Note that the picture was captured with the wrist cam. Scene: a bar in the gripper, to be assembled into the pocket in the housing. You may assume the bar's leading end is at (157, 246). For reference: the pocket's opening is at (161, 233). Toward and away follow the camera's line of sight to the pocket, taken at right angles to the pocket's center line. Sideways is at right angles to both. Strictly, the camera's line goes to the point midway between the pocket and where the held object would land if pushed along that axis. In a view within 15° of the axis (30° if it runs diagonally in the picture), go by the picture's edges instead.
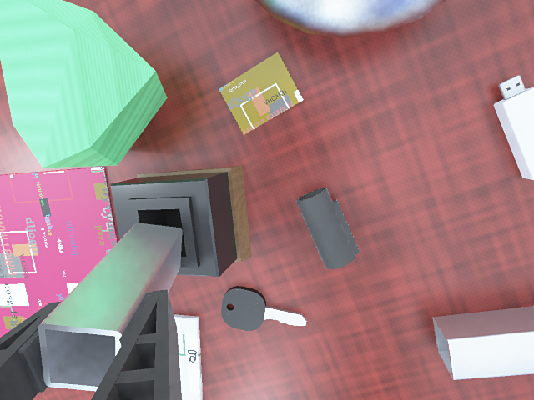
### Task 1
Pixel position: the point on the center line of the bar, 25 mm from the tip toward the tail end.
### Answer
(136, 278)
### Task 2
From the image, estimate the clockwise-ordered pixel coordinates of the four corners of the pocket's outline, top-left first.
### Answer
(137, 210), (179, 208), (186, 256), (144, 255)
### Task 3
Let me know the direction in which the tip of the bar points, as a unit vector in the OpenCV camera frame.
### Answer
[0.00, -0.32, 0.95]
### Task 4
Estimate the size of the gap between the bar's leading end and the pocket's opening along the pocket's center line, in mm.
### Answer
3.8
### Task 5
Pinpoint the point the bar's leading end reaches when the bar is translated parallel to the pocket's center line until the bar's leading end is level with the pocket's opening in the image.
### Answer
(163, 243)
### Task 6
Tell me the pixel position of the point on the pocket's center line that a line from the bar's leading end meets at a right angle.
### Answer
(156, 235)
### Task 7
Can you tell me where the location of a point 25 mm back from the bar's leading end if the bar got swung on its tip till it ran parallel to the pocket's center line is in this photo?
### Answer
(116, 270)
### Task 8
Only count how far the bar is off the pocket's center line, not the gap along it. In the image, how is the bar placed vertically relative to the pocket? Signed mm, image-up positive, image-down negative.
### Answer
-4.3 mm
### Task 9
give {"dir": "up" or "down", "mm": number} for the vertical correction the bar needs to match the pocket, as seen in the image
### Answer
{"dir": "up", "mm": 4.3}
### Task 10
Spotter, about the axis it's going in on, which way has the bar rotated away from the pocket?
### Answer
Clockwise
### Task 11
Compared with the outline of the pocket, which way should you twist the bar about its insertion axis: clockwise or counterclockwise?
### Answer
Twist it counterclockwise.
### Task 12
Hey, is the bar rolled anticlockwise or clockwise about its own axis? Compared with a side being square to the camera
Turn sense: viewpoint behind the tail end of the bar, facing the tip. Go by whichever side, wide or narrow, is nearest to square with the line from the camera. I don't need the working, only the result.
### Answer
anticlockwise
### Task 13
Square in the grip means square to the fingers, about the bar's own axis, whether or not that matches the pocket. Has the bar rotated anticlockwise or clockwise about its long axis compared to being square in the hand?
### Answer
clockwise
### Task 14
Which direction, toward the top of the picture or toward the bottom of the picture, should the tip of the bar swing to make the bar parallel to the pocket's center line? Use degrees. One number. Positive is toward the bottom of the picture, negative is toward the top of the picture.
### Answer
14
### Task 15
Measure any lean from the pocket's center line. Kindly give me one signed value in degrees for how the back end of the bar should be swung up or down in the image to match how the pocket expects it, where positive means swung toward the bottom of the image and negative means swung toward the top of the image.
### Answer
-14°
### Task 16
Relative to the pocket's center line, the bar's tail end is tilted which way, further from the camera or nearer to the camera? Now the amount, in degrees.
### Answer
11° nearer
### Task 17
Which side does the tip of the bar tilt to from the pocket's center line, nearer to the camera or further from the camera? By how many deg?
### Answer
11° further
